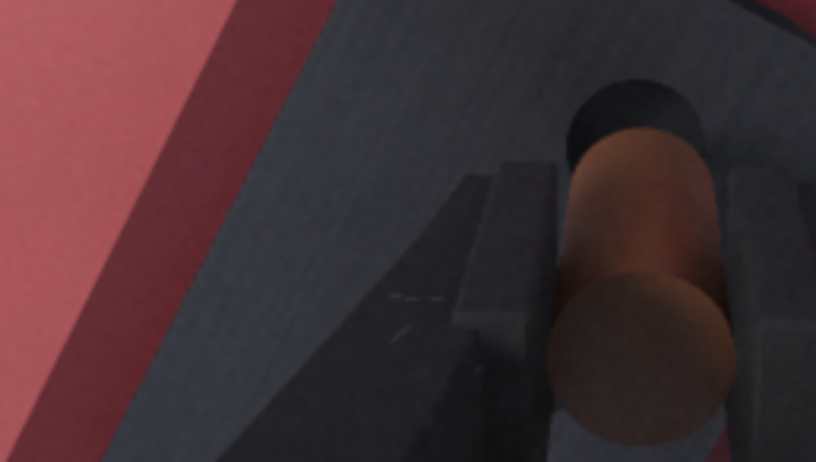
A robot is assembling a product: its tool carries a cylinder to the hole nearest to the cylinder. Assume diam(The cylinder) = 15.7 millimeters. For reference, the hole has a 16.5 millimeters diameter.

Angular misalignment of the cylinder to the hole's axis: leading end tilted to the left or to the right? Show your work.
Leading end at [641, 197]
30 mm back along its center line: [641, 297]
If it were straight, that would be at [671, 297]
The difference has a component of 28.9 px to the left
At about 10.92 px/mm, that's 28.9 / 10.92 = 2.6 mm
Its tail end leans asin(2.6 / 30) = 5° that way, so its leading end points to the right
Final answer: right
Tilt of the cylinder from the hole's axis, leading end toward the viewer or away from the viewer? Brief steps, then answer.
If it were straight, the cylinder would be seen about 19° from end-on
It's seen about 18° from end-on
Its tail end leans 19 - 18 = 1° toward the viewer, so its leading end points away from the viewer
Final answer: away
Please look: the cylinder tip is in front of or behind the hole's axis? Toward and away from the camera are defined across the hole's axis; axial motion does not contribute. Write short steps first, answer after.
Leading end at [641, 197], hole at [635, 147]
Gap along the axis ≈ 14.0 mm
Pushed straight in, it lands at [630, 161]
Its miss has a component of 11.5 px away from the viewer
Scale that way ≈ 8.17 px/mm
Offset = 11.5 / 8.17 = 1.4 mm
Final answer: behind
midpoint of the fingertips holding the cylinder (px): [641, 277]
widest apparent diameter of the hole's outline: 140 px
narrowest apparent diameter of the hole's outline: 133 px
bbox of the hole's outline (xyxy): [566, 79, 705, 214]
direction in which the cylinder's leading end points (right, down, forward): [0.03, -0.25, 0.97]
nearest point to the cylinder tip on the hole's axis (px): [647, 183]
